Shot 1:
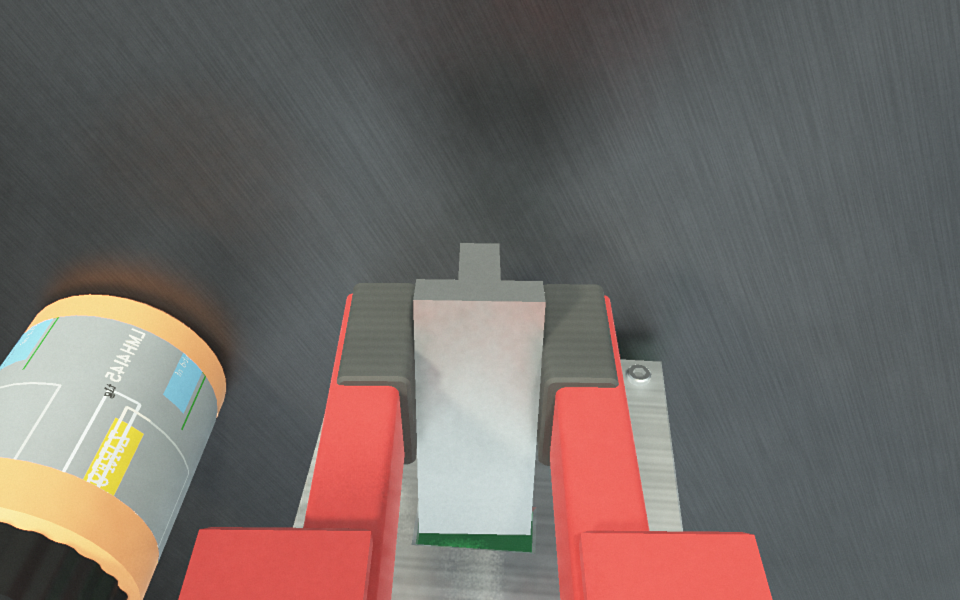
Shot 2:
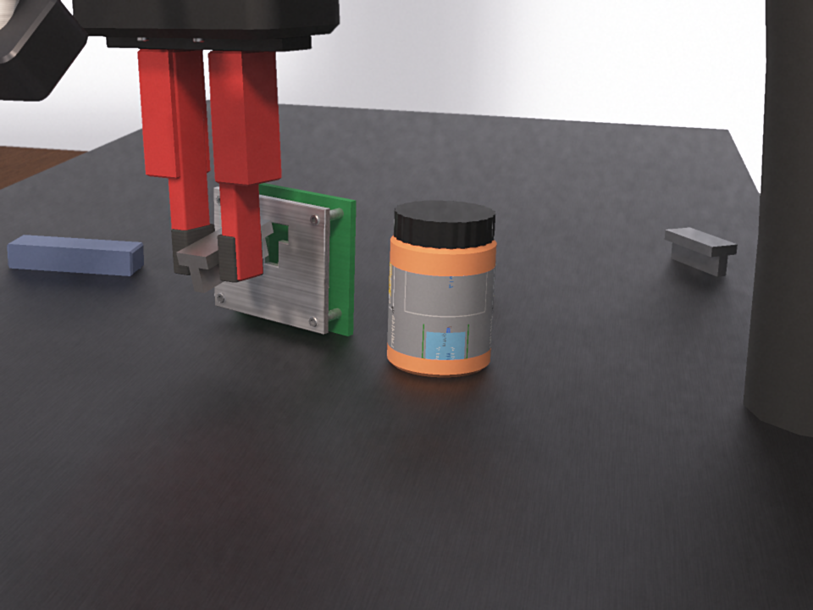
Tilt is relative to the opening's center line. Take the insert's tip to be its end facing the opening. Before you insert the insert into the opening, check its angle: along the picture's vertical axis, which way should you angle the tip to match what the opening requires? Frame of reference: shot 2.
Down
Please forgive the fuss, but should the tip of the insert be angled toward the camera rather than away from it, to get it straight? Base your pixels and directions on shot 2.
No
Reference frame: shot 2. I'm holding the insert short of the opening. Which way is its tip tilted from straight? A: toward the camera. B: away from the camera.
A
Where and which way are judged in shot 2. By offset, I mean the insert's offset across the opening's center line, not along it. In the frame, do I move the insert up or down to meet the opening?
down
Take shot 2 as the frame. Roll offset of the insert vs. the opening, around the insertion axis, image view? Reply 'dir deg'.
ccw 4
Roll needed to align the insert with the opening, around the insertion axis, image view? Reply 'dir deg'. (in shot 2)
cw 4
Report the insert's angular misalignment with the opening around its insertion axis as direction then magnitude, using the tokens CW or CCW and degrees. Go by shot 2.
CCW 4
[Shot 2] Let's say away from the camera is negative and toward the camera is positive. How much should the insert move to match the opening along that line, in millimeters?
-2 mm
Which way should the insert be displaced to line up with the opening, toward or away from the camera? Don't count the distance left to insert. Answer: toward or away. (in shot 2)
away
